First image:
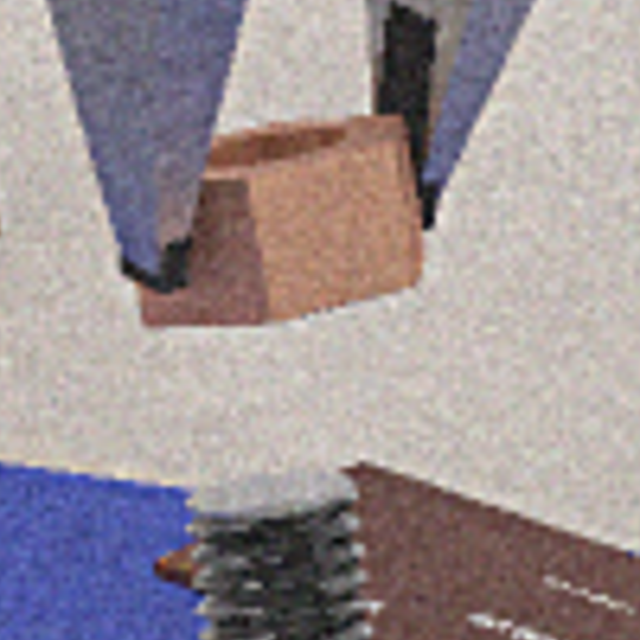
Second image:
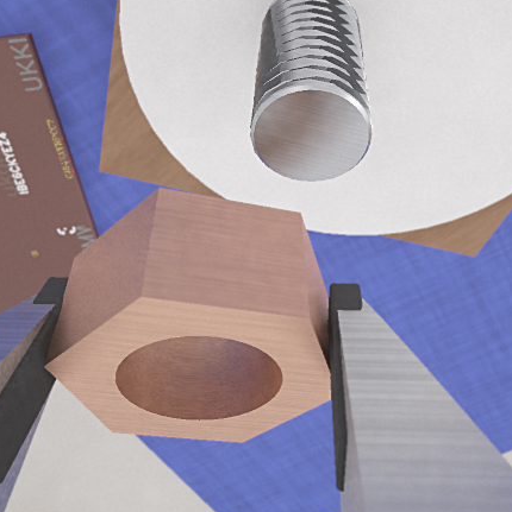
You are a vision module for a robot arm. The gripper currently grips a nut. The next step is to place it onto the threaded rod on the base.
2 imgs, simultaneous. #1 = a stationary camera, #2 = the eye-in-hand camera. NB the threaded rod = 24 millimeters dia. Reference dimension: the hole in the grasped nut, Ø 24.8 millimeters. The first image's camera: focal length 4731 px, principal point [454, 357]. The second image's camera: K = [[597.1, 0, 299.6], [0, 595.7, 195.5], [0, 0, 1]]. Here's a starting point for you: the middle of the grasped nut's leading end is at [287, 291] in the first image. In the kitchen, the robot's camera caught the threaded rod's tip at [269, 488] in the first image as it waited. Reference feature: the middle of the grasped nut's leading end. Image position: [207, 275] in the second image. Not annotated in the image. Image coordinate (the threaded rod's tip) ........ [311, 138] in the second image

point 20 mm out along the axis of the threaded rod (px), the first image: [252, 344]
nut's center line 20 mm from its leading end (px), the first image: [262, 151]
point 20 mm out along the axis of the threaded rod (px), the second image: [311, 212]
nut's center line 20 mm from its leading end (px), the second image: [200, 379]
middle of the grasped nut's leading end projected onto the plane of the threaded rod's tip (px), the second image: [222, 185]
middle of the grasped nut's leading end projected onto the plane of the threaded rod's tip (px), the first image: [306, 455]
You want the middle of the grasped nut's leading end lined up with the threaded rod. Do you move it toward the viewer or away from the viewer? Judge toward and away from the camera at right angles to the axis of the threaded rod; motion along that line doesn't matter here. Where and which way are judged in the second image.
toward
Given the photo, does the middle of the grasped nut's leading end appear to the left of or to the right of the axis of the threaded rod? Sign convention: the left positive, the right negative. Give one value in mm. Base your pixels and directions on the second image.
16.6
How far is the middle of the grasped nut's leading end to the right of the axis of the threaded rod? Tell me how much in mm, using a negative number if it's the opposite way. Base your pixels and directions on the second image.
-16.6
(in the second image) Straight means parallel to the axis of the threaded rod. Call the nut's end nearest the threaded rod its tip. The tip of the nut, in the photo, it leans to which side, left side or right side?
left
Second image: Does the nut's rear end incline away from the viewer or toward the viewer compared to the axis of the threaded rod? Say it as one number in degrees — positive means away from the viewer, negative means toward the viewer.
0.4
